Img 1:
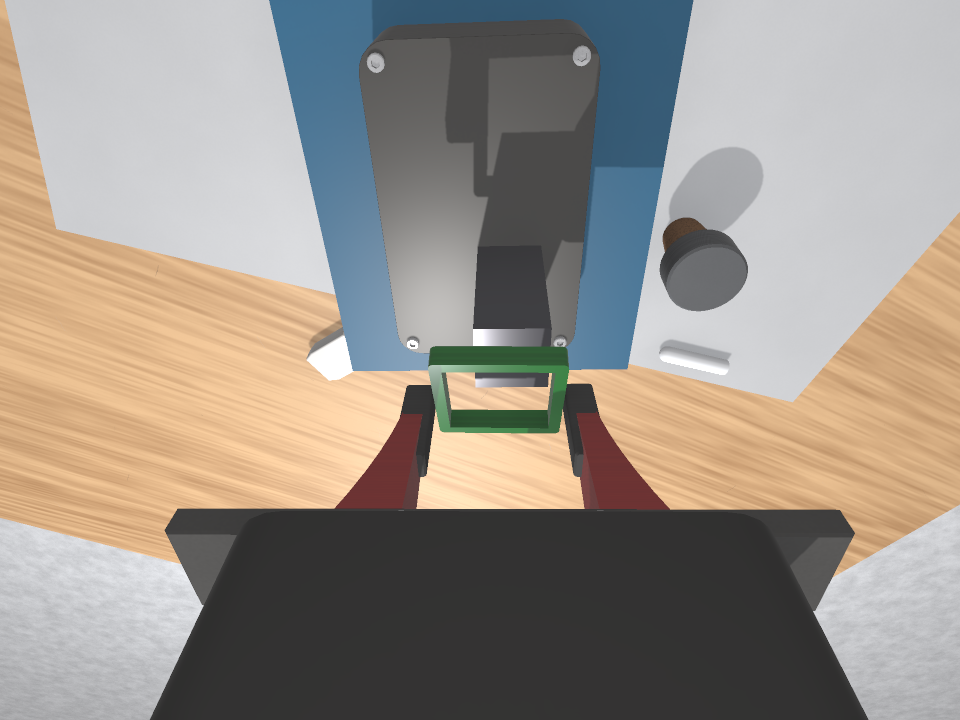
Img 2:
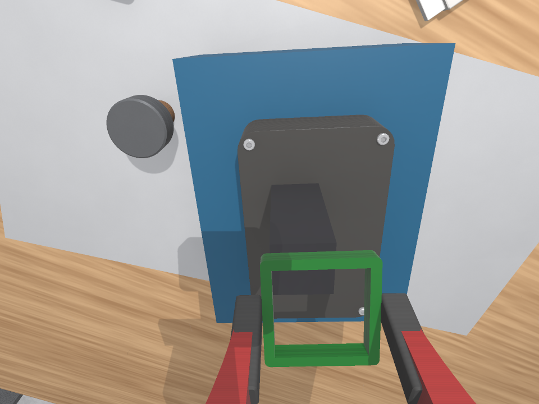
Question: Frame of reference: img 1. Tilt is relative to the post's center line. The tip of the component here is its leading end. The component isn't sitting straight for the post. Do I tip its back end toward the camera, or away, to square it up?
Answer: Toward
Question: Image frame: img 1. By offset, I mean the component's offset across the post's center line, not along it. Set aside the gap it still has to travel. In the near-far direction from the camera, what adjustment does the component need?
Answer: Move it farther from the camera.
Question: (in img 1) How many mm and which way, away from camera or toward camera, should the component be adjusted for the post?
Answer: 2 mm away from the camera.
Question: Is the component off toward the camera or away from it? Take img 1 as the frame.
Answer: toward
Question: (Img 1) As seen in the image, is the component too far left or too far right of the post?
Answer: Too far left
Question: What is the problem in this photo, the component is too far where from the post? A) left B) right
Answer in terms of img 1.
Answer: A
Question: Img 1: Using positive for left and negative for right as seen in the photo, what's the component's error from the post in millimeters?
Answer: +4 mm
